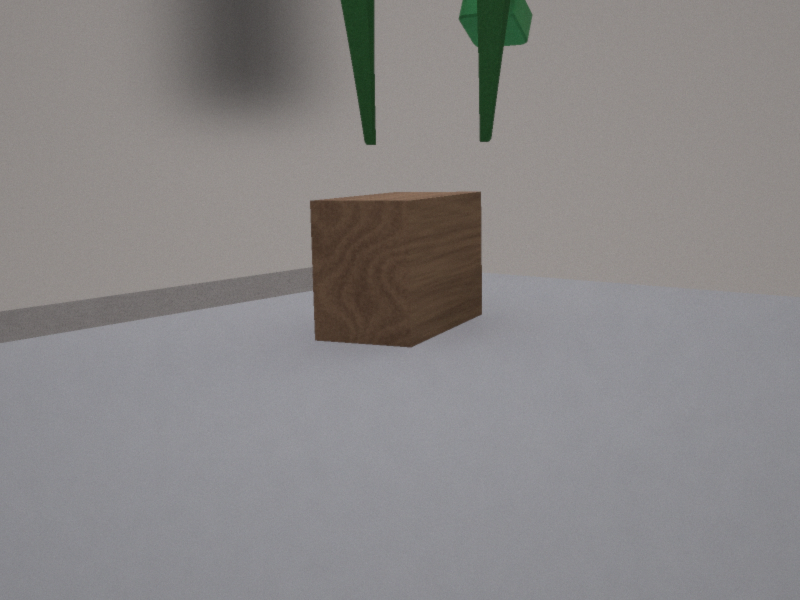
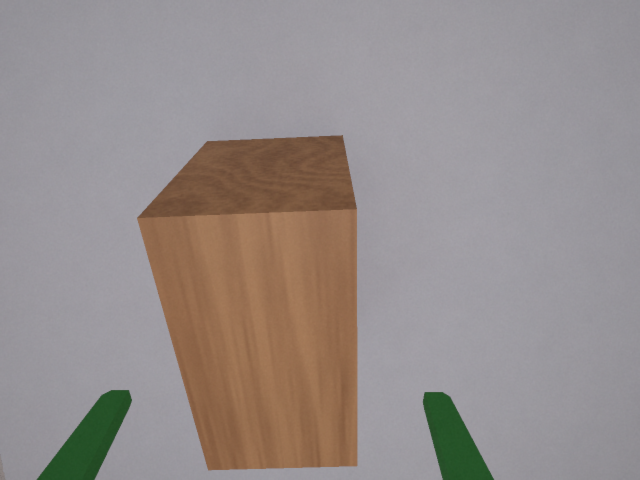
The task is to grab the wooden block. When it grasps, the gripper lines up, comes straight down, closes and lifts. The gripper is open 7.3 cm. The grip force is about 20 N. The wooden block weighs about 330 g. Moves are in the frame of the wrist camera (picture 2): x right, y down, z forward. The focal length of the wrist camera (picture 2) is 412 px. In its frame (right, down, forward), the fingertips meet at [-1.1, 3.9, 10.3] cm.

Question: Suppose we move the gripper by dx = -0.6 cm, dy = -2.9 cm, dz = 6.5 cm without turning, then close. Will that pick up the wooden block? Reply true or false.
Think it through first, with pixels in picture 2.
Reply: Open fingertips: [190, 262] and [369, 263]
Their height above the table: 4.0 cm
Way in: clear.
The fingers overlap it by 4.0 cm from their tips.
Width at the pads: 6.0 cm
Once gripped, the pads press on it head-on.
Weight: about 330 g
Center of mass: [278, 295], 1.6 cm horizontally from the middle of where it's gripped
The pads can hold that.
Answer: true
